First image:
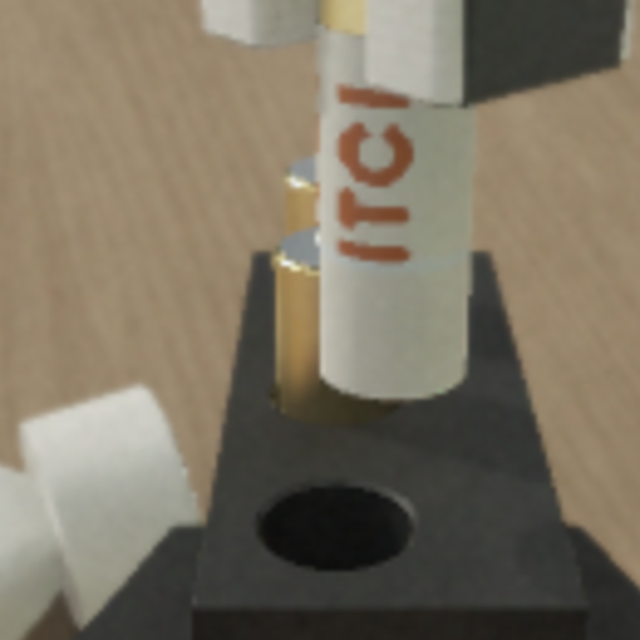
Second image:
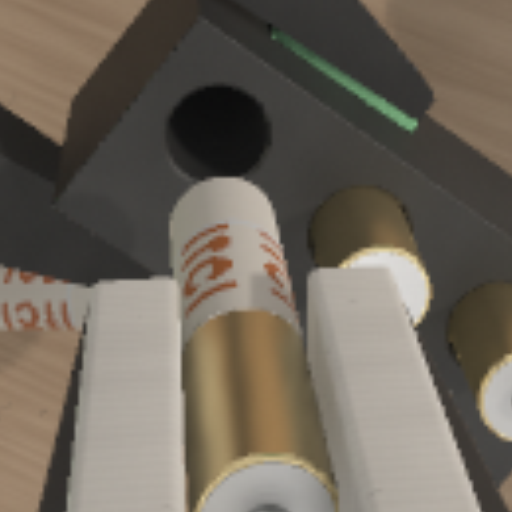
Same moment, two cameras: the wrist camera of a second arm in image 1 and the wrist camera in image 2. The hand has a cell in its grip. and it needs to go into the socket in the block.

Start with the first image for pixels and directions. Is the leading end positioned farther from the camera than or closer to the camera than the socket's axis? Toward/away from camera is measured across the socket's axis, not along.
Farther
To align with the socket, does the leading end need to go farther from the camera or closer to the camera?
Closer
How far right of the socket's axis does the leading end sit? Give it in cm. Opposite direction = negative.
0.39
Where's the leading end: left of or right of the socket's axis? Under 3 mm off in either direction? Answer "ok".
Right
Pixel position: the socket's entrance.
(336, 521)
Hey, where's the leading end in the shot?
(392, 371)
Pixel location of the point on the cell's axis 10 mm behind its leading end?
(394, 240)
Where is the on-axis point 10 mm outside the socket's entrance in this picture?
(336, 399)
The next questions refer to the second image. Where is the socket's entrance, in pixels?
(217, 136)
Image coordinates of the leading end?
(222, 223)
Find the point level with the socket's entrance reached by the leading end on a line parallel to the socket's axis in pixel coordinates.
(217, 180)
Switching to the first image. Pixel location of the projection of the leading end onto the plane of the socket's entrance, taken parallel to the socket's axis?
(390, 498)
